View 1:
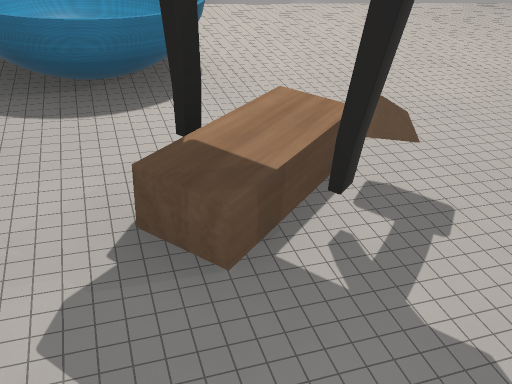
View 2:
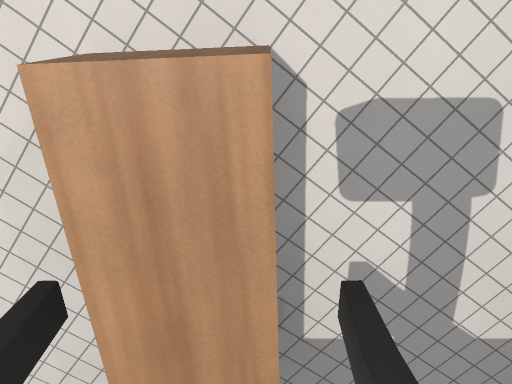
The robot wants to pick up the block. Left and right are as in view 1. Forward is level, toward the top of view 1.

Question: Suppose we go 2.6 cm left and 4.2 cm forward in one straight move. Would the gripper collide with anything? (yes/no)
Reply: yes
